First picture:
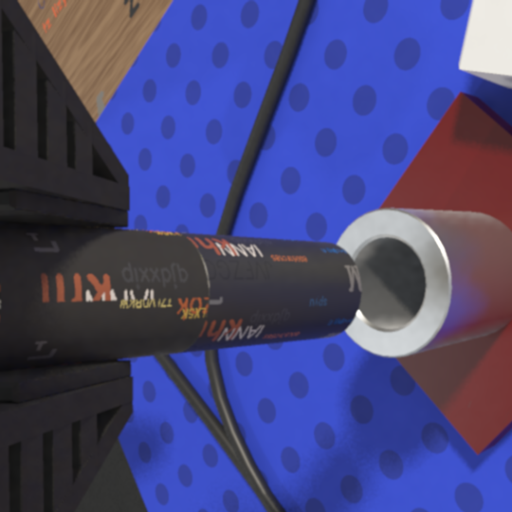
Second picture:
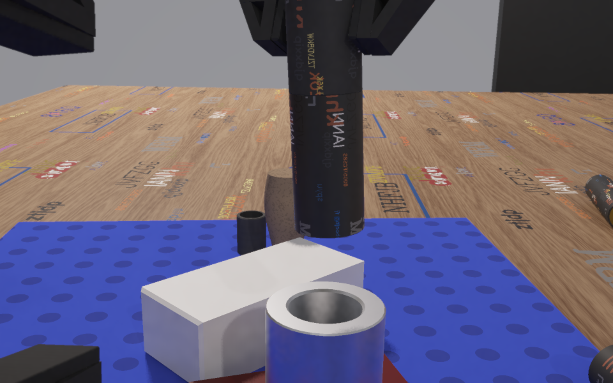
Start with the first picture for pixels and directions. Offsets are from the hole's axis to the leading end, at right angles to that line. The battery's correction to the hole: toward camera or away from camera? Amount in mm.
Away from camera, 1 mm.

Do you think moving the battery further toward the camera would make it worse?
Yes

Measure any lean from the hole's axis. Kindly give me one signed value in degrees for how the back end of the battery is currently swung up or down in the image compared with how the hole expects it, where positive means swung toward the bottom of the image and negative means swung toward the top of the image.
-3°

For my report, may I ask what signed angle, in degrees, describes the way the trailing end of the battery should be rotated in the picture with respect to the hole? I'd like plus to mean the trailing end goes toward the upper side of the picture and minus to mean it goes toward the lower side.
-3°
